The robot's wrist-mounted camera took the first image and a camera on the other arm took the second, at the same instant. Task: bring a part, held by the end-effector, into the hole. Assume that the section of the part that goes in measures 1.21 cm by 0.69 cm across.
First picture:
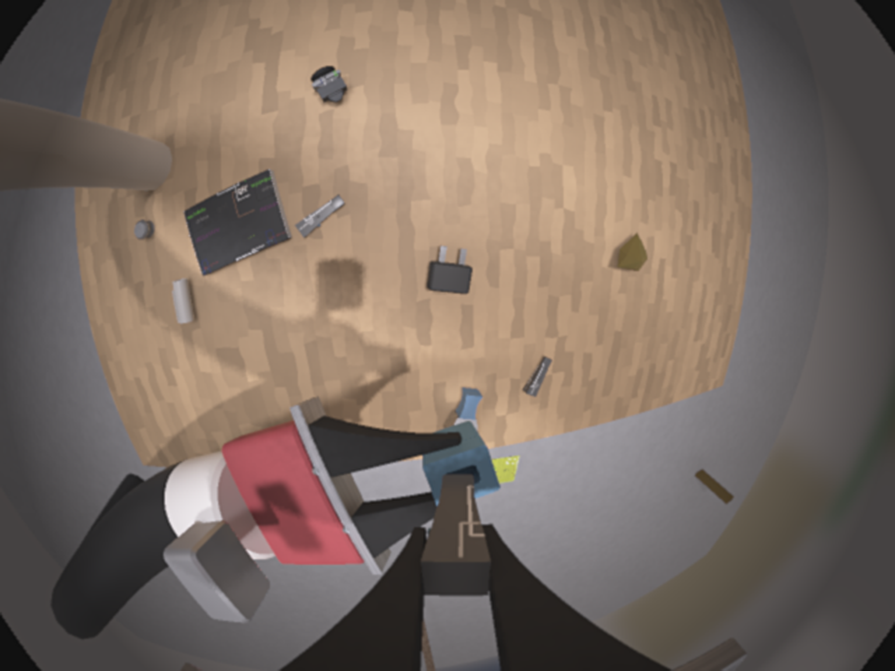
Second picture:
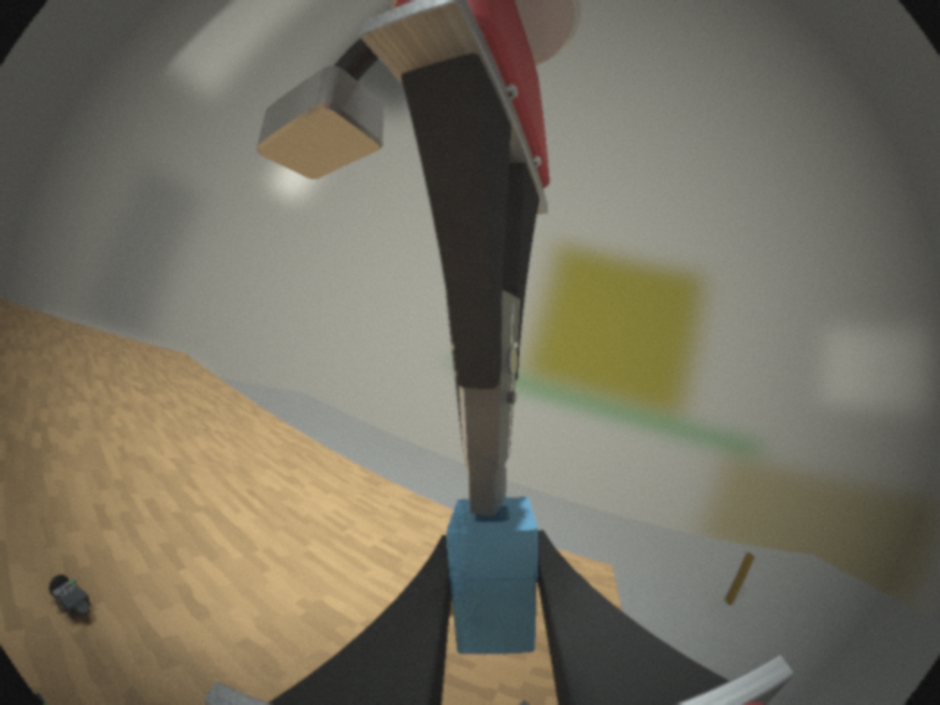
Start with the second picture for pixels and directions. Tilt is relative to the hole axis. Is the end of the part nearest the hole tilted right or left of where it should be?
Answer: left
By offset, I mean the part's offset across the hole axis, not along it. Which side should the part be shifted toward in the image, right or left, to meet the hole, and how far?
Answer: Right, 0.9 mm
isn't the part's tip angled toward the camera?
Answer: no
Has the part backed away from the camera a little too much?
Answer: No
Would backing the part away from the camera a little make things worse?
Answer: No
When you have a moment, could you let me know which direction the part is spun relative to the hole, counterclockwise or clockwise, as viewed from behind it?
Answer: Clockwise
